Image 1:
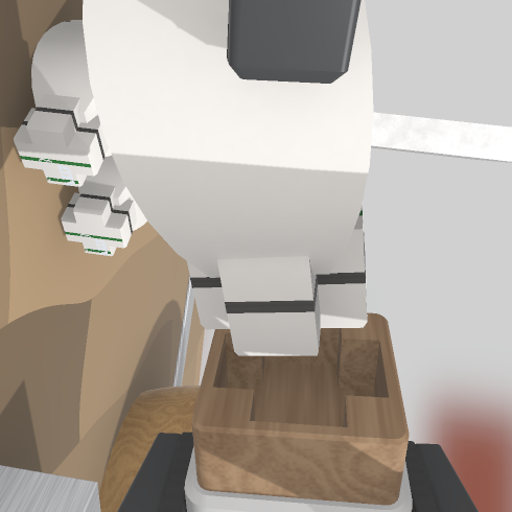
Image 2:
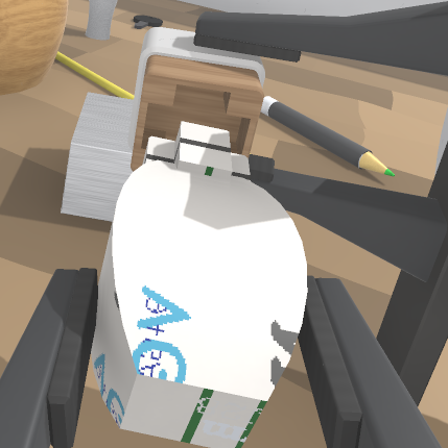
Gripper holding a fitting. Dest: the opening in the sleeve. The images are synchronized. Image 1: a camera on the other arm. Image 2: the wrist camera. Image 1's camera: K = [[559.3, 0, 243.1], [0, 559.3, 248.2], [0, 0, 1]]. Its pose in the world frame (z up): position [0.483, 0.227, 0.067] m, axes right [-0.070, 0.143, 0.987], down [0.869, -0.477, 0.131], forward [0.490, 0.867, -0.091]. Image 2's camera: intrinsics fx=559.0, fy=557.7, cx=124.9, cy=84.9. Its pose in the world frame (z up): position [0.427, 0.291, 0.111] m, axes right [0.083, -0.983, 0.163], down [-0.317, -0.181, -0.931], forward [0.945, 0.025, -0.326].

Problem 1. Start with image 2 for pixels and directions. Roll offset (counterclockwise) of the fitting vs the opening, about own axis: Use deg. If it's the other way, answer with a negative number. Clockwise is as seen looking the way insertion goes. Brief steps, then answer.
Across its leading end, its midline runs from (147, 153) to (238, 172)
Matched to the opening, that would run from (146, 155) to (239, 170)
So it's rolled about 4° clockwise
=> -4

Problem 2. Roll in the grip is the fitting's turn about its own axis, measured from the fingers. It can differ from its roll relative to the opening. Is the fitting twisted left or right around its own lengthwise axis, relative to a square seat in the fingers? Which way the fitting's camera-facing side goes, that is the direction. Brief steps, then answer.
Across its leading end, its midline runs from (147, 153) to (238, 172)
Square in the fingers, that would run from (146, 161) to (240, 164)
So it's rolled about 12° right
=> Right

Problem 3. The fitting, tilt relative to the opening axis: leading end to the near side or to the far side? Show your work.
Leading end at (192, 163)
30 mm back along its center line: (191, 301)
If it were straight, that would be at (195, 282)
The difference has a component of 19.9 px to the far side
At about 5.71 px/mm, that's 19.9 / 5.71 = 3.5 mm
Its back end leans asin(3.5 / 30) = 7° that way, so its leading end points to the near side
=> Near side

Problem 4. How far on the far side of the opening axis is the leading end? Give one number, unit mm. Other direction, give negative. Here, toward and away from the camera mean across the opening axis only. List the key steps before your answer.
Image 2: leading end at (192, 163), opening at (194, 133)
Image 1: leading end at (286, 307), opening at (300, 362)
Let g be the gap along the axis, d the offset away from image 2's camera, and s the offset to the right in image 2
s ≈ -0.4 mm
In image 2 it looks 5.3 mm out along the axis: 0.48 g + 0.88 d = 5.3
In image 1 it looks 6.0 mm out along the axis: 0.77 g - 0.12 d - 0.63 s = 6.0
Solving: g = 7.7 mm, d = 1.8 mm
=> 1.8

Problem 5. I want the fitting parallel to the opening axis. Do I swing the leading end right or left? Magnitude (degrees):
1° left

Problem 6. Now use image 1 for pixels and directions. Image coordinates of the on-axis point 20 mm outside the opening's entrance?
(305, 209)

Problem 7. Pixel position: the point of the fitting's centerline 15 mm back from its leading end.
(270, 183)

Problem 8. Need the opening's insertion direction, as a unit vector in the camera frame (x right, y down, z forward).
[0.02, 0.88, 0.48]

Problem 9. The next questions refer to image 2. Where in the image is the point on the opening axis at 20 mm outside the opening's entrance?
(196, 194)

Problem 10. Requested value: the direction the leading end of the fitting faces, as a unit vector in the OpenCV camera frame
[0.11, -0.51, 0.85]

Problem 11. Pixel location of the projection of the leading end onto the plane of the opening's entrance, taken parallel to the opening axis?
(192, 141)

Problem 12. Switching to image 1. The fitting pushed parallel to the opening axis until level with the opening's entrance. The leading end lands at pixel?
(285, 361)
